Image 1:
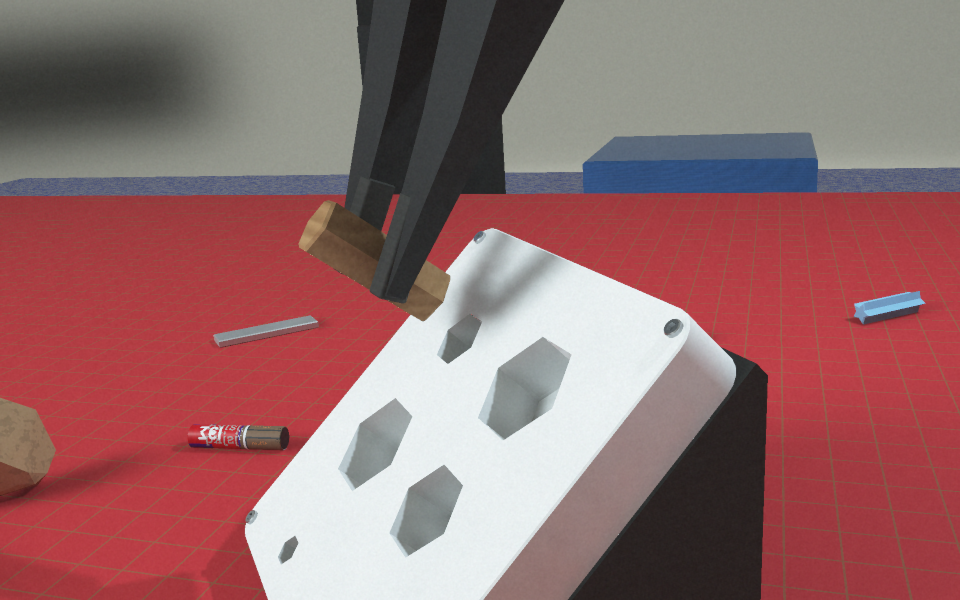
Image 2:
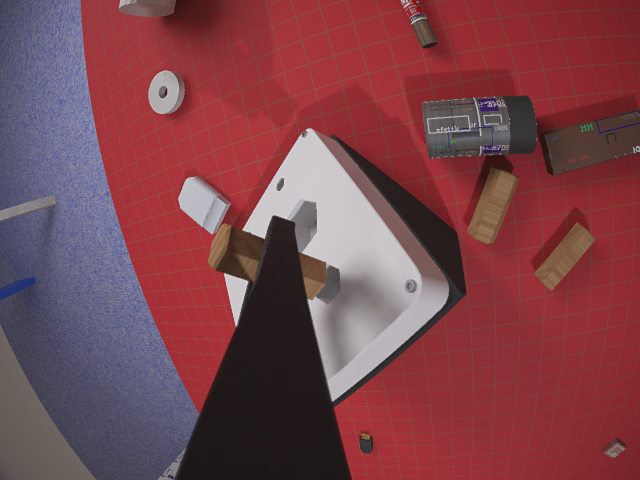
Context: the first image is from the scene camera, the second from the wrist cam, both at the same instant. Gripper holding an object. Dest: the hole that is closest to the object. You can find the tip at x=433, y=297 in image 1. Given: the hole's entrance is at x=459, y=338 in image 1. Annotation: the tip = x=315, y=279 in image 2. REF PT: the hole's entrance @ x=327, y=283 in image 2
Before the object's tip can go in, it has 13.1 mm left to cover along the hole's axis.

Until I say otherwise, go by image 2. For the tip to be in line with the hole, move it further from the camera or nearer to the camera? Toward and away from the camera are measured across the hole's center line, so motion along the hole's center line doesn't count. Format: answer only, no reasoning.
further

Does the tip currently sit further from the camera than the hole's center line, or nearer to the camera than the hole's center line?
nearer

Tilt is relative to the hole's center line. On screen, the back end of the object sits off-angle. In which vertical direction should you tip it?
Down

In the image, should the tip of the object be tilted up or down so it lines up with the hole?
up

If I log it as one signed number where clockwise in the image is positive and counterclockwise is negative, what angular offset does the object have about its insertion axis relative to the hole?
-3°

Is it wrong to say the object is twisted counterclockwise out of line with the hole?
No

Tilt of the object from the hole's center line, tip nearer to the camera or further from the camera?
nearer

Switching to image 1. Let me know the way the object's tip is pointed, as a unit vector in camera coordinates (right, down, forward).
[0.76, 0.49, 0.43]

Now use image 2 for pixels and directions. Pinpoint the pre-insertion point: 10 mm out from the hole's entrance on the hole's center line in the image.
x=310, y=280

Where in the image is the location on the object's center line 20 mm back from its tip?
x=274, y=265

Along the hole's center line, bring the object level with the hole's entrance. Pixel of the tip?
x=338, y=283

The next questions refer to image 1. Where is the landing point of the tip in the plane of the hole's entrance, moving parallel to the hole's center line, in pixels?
x=462, y=321

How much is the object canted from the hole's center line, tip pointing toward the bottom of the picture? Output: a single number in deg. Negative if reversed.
-8

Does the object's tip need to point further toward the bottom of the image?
Yes
